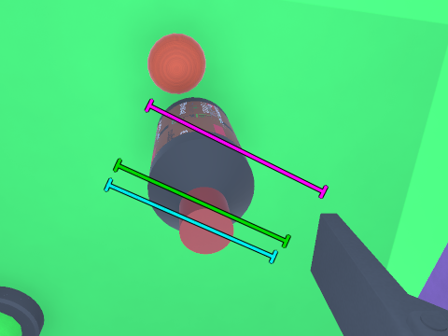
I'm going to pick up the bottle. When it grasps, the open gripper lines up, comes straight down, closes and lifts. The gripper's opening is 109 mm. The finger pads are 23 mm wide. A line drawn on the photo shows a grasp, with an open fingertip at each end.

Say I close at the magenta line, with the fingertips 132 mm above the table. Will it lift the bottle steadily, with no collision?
No
